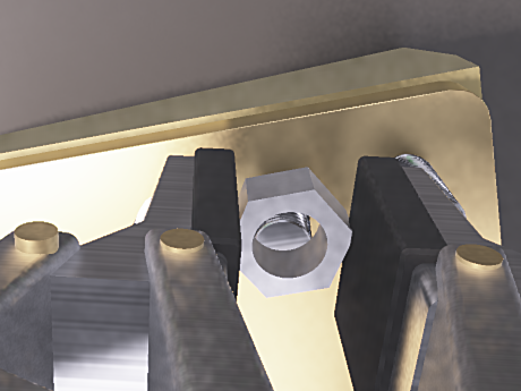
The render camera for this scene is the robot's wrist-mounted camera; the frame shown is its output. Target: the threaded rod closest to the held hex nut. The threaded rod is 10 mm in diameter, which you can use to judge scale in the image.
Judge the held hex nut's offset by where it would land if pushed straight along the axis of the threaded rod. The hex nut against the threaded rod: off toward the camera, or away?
toward the camera

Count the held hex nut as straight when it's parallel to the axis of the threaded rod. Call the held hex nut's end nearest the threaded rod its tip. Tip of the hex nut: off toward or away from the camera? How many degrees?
Toward, 9°

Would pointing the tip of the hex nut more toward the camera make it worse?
Yes

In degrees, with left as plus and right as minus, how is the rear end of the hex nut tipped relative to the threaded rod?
-4°
